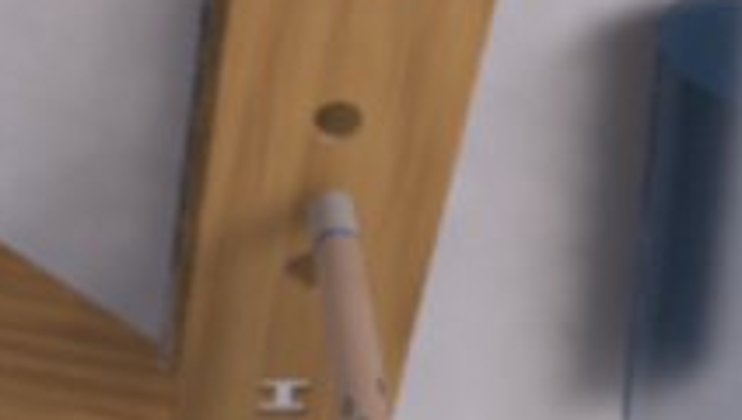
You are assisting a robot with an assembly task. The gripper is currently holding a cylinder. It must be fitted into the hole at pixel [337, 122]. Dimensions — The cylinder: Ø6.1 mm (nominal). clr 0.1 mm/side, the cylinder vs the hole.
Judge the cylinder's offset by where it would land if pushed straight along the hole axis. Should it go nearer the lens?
Yes

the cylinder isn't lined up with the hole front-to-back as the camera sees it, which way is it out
back, away from the camera

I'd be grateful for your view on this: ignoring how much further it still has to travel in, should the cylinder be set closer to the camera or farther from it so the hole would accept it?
closer

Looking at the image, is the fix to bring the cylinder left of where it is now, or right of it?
The fix is to bring it right.

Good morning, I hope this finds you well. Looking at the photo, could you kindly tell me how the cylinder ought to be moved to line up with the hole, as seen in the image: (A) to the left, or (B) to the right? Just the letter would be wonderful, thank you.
B
